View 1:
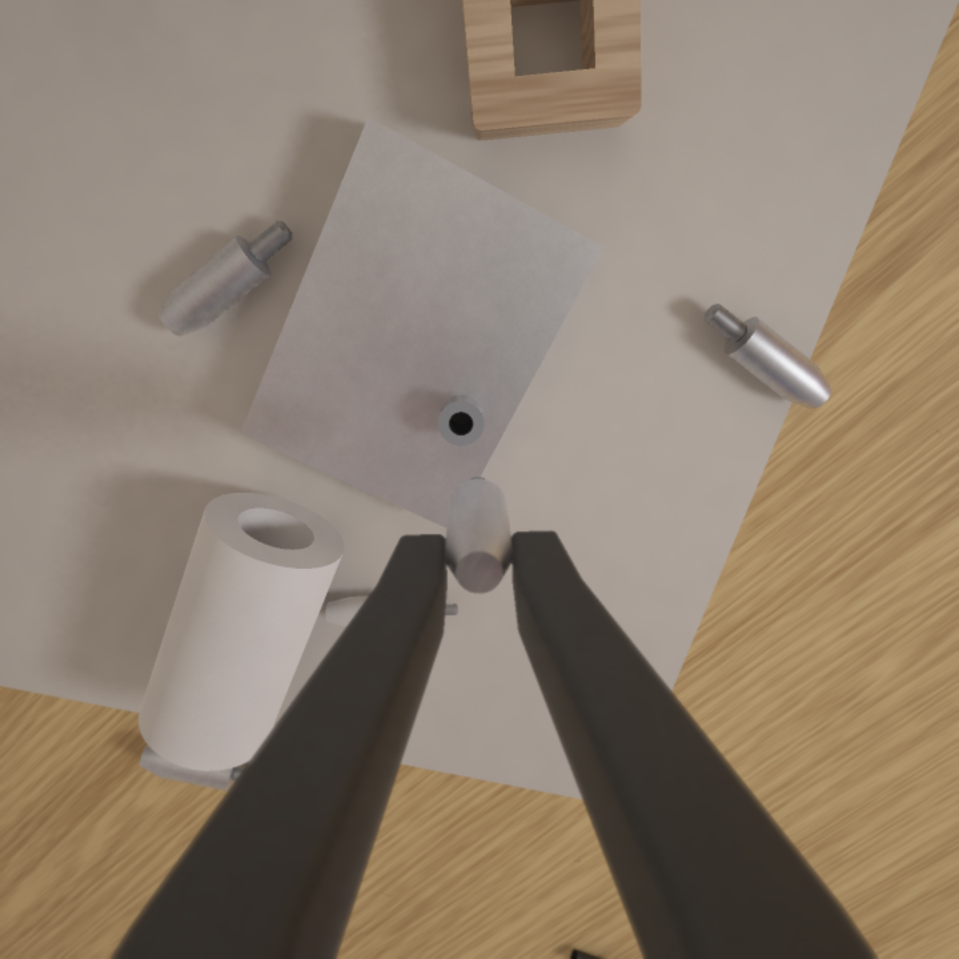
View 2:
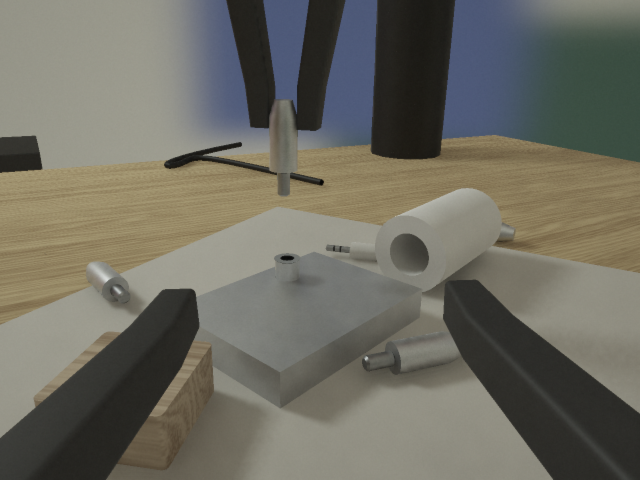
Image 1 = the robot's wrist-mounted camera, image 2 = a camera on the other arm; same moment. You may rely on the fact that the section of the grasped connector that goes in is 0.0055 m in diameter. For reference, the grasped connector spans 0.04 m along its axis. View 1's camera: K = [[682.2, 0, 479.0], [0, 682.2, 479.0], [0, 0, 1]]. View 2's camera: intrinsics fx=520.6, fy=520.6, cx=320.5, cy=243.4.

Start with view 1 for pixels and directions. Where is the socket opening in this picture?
[461, 423]

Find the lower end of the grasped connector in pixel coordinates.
[477, 487]

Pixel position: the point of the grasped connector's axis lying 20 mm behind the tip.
[478, 524]

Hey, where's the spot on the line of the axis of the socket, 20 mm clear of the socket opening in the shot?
[459, 447]

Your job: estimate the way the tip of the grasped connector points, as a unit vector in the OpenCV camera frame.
[-0.01, -0.34, 0.94]

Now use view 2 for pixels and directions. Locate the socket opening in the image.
[287, 258]

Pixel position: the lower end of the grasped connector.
[283, 195]

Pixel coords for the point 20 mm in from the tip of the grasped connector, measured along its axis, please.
[283, 148]

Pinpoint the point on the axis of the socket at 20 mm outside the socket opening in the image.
[287, 213]

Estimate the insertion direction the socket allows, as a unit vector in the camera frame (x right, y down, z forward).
[-0.02, 0.94, 0.35]

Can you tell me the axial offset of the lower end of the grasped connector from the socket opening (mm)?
26

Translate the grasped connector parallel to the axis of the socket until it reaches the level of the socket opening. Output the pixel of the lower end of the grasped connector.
[284, 251]

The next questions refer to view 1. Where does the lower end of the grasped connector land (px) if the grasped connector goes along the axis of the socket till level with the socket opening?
[476, 451]

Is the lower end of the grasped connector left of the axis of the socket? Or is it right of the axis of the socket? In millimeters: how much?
4 mm right

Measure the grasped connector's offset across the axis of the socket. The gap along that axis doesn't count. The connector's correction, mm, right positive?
-4 mm

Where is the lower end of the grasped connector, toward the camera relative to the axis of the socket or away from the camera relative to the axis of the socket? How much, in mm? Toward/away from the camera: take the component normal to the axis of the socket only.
7 mm away

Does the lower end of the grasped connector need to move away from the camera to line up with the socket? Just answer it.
no
